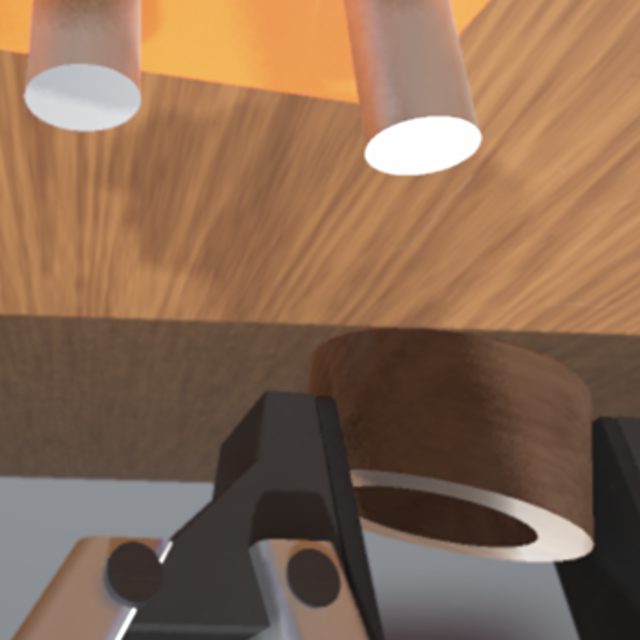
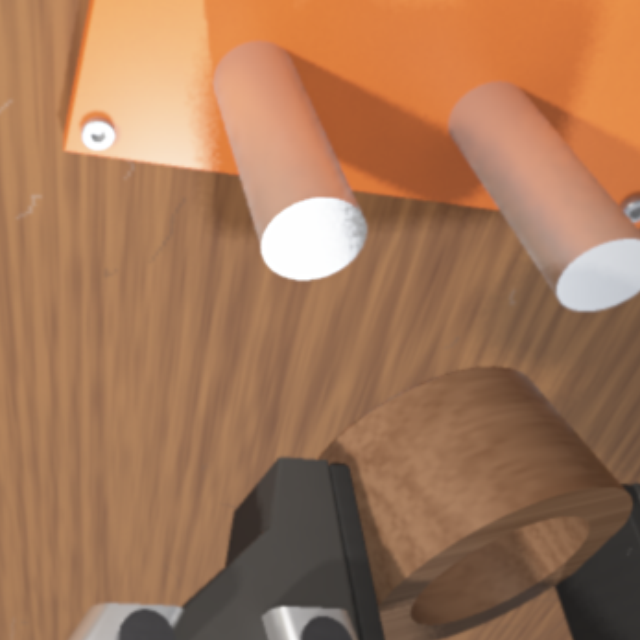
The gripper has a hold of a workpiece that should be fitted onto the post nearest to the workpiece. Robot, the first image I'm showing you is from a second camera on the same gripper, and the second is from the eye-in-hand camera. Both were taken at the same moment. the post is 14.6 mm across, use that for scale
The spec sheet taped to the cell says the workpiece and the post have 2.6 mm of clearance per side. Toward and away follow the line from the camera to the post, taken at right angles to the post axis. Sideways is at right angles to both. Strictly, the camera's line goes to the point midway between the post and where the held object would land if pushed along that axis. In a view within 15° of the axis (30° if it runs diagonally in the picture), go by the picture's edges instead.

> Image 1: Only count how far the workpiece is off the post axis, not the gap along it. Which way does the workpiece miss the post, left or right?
left

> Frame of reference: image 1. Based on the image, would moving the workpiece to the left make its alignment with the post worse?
Yes

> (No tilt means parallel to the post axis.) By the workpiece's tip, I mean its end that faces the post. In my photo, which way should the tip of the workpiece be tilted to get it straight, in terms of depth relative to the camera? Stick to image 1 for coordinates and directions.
Toward the camera

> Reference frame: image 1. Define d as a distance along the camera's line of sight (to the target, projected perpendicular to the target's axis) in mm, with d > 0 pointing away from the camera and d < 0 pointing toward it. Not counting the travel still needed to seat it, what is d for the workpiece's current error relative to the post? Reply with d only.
-5.0

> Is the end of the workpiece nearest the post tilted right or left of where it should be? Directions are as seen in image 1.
right

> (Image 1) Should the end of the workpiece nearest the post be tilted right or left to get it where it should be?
left

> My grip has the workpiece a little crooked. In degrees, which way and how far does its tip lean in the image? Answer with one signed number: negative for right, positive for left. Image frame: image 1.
-12°
